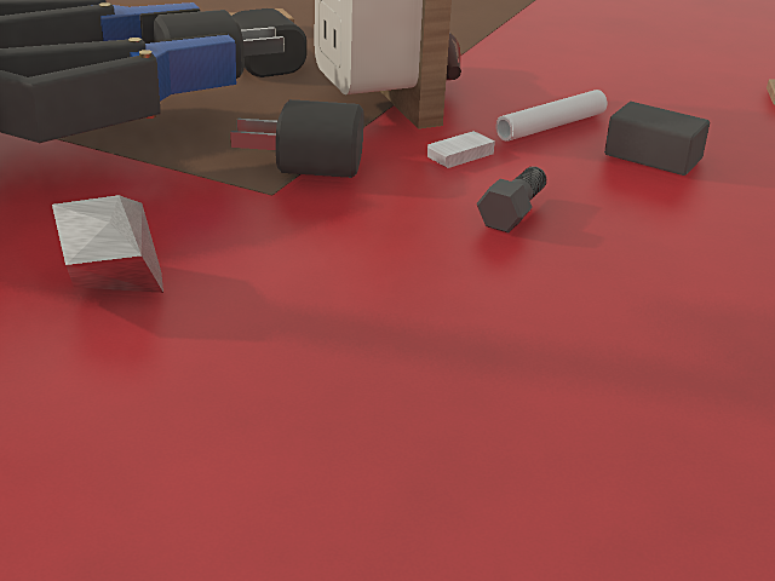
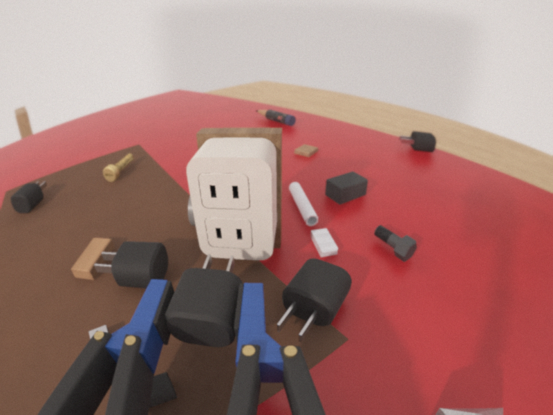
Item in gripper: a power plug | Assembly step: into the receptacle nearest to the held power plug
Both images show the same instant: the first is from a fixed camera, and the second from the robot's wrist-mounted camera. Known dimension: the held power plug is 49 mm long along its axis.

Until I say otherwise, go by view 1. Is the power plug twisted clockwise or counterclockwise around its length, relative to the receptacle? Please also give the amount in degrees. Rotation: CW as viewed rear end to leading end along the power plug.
0°

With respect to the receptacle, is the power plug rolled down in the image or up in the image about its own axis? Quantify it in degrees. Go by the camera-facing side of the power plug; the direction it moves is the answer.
0°
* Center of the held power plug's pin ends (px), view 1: (279, 39)
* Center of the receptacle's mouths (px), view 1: (329, 34)
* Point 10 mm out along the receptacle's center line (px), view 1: (307, 36)
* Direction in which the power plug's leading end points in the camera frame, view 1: [0.93, -0.16, 0.32]
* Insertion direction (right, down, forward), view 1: [0.93, -0.16, 0.33]
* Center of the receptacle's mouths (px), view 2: (228, 233)
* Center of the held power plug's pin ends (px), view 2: (221, 258)
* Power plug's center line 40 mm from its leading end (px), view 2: (202, 316)
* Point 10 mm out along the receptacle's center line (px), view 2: (225, 244)
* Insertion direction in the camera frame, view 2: [0.08, -0.53, 0.84]
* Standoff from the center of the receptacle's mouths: 0.0222 m
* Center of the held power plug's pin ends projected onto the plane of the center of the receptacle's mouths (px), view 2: (229, 234)
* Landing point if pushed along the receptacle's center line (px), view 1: (330, 35)
